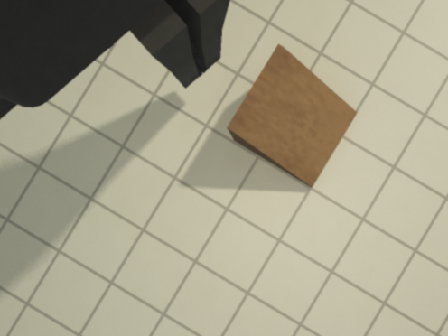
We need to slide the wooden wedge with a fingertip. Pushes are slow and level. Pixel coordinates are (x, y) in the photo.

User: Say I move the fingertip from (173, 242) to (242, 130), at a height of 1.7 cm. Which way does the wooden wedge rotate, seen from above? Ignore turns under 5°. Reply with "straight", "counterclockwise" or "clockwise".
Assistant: clockwise
